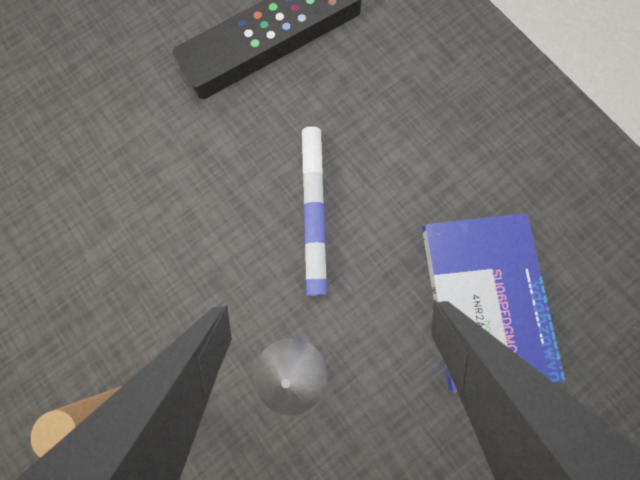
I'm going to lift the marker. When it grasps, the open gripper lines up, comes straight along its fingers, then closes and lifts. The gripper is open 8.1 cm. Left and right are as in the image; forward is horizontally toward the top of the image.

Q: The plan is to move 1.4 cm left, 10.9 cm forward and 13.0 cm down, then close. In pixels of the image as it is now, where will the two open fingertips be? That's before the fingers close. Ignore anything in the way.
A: (263, 181) and (362, 177)

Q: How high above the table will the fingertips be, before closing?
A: 1.8 cm

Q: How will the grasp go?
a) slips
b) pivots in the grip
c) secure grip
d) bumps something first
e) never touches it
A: a
